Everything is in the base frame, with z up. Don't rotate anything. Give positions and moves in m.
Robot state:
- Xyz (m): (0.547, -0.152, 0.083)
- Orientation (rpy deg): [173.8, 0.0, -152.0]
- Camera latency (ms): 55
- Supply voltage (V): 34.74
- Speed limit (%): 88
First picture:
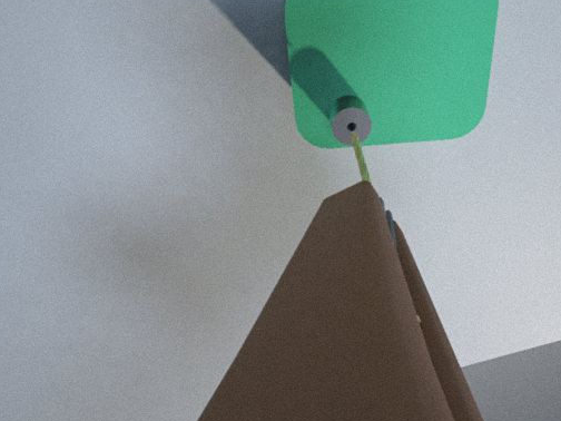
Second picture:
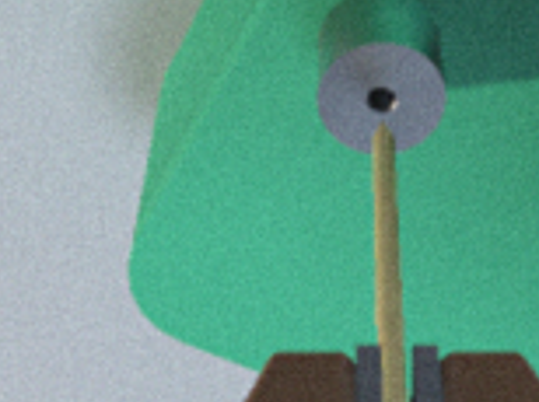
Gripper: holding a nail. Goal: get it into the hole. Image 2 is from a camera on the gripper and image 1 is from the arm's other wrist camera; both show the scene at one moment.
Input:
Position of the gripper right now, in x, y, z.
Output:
(0.547, -0.152, 0.083)

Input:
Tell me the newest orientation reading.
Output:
[173.8, 0.0, -152.0]

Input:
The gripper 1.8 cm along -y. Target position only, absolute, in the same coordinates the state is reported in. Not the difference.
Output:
(0.547, -0.170, 0.083)
